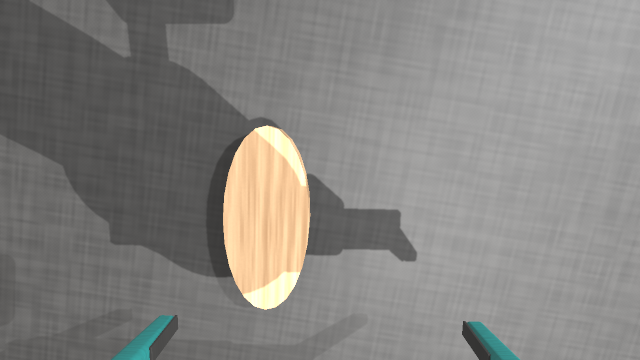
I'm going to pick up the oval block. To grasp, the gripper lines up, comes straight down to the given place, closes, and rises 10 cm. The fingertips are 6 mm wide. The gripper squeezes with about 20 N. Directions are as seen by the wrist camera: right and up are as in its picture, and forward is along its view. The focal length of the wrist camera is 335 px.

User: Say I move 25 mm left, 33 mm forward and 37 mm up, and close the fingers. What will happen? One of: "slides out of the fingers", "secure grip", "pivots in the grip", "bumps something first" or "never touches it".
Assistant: secure grip

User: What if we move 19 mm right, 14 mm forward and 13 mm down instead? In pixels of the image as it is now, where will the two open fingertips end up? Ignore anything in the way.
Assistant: [236, 338] and [494, 343]

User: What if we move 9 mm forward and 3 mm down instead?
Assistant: [186, 321] and [453, 326]
